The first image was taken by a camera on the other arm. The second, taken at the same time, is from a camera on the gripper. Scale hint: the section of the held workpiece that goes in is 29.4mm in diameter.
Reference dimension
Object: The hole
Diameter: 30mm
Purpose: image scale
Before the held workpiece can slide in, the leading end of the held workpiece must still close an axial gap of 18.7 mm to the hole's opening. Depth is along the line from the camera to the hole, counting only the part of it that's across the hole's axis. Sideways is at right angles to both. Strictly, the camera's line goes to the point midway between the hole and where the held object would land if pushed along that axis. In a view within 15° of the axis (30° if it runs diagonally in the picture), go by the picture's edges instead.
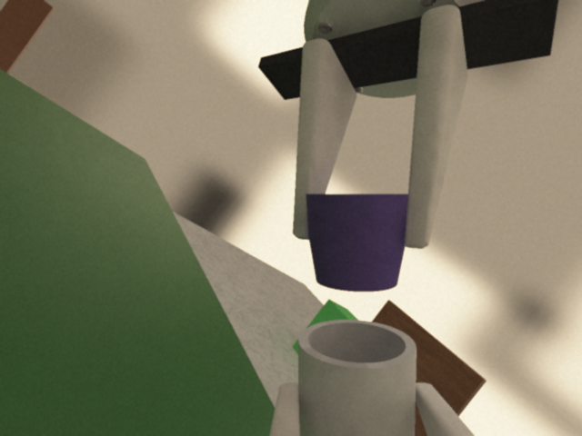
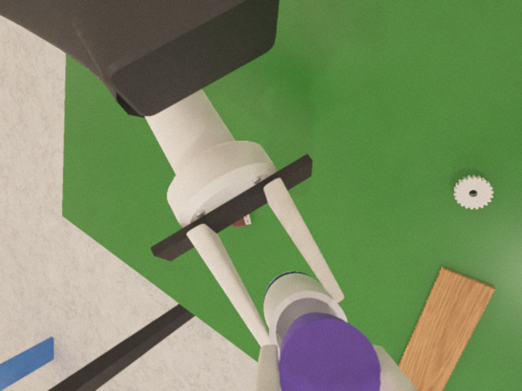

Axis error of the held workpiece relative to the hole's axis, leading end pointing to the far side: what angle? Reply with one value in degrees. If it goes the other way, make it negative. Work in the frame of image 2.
0.0
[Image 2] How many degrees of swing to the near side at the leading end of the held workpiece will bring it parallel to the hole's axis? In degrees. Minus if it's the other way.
0.0
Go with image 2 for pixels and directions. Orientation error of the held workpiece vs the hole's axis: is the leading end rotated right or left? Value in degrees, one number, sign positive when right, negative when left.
0.0
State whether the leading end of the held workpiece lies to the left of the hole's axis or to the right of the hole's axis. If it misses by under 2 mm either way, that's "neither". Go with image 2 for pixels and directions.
neither
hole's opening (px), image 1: (355, 340)
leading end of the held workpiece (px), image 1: (355, 281)
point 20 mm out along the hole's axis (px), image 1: (356, 276)
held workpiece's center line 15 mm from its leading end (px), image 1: (356, 232)
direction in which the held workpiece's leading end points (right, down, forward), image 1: [0.00, 1.00, 0.06]
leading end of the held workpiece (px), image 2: (316, 345)
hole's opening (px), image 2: (309, 332)
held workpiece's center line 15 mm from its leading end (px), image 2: (322, 359)
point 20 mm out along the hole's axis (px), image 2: (316, 346)
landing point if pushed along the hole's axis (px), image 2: (309, 332)
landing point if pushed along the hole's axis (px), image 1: (355, 340)
